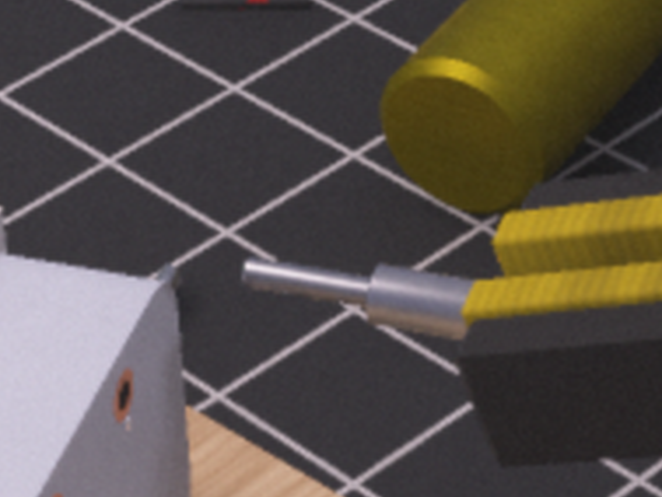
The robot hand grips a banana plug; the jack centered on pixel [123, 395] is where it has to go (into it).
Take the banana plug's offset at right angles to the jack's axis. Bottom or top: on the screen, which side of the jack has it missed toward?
top
